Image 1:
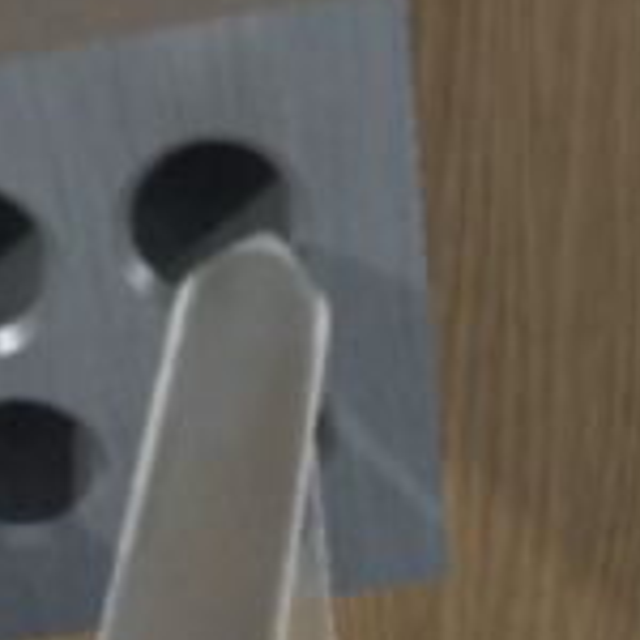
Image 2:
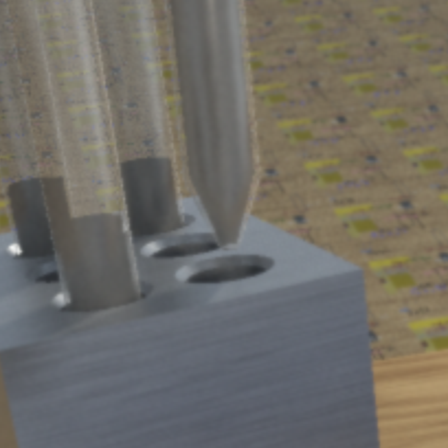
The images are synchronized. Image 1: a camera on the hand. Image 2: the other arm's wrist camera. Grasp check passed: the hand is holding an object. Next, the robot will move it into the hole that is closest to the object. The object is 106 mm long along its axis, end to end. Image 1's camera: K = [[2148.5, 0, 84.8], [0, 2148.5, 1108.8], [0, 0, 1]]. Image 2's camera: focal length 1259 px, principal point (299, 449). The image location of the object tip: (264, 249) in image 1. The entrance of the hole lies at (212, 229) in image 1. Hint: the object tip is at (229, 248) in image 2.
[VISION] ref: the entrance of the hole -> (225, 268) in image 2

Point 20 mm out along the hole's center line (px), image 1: (222, 384)
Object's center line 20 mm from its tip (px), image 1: (237, 395)
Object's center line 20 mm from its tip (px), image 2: (215, 113)
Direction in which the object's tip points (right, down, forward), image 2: [0.09, 0.96, 0.25]
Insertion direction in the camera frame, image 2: [0.11, 0.91, 0.40]
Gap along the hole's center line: 4 mm
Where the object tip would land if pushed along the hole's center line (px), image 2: (233, 273)
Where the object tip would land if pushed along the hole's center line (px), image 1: (261, 221)

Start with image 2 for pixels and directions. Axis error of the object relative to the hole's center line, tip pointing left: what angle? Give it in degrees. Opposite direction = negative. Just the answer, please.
+2

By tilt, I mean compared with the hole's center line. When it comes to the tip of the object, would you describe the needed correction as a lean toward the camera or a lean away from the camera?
Away

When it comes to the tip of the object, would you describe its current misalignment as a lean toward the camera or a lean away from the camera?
Toward

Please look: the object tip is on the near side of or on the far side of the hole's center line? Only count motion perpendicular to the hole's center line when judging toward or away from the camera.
Near side

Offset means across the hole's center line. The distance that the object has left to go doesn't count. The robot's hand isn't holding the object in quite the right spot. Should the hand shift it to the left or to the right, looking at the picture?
It should shift it to the left.

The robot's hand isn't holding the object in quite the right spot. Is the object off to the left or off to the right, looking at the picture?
It's off to the right.

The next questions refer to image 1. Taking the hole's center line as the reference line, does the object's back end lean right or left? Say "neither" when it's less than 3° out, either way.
Left

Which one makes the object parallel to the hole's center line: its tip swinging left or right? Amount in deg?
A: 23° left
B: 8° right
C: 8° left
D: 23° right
C
